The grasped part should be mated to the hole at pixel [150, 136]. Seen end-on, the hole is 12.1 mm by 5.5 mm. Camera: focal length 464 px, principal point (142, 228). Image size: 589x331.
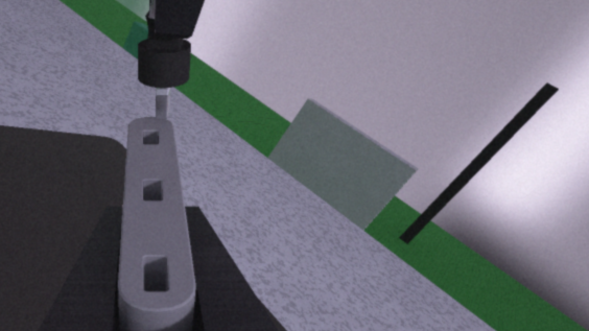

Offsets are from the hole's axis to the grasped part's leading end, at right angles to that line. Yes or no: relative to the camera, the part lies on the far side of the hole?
Yes
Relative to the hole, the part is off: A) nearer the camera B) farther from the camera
B
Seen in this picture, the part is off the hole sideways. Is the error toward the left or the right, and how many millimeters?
Toward the right, 4.1 mm
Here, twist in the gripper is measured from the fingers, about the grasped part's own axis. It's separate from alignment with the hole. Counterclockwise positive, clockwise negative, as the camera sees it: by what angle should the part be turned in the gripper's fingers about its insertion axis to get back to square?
10°
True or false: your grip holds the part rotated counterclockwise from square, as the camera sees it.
False
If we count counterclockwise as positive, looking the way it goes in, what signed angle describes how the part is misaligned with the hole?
-7°
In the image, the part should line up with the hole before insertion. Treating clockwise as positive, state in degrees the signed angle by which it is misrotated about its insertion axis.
+7°
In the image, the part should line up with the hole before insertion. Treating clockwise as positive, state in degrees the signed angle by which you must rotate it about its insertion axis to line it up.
-7°
